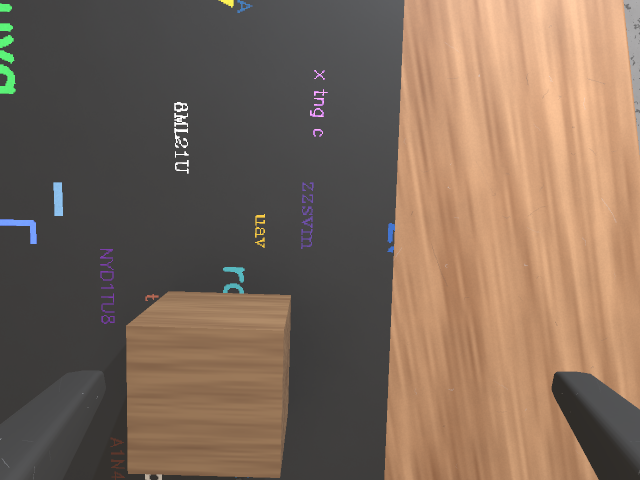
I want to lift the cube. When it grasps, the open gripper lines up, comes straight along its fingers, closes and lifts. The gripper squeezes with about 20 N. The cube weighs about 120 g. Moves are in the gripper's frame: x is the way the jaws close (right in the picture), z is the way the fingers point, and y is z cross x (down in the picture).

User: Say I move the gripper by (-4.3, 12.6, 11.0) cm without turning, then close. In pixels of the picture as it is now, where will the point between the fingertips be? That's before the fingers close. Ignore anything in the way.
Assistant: (228, 458)

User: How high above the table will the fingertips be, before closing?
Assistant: 1.4 cm

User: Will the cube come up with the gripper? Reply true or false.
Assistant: false

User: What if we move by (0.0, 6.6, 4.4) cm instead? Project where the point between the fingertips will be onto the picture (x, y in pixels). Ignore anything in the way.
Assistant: (324, 469)
